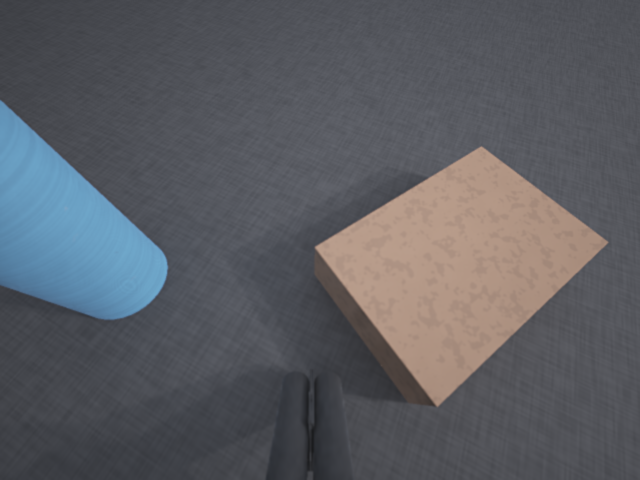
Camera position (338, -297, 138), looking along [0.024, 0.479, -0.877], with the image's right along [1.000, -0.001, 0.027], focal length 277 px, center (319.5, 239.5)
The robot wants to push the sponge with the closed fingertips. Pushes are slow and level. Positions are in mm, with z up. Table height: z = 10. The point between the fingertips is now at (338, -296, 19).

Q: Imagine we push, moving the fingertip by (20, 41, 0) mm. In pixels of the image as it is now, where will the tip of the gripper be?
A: (356, 285)

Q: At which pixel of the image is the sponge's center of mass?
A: (449, 259)

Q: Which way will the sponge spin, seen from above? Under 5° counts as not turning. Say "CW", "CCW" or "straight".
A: CW
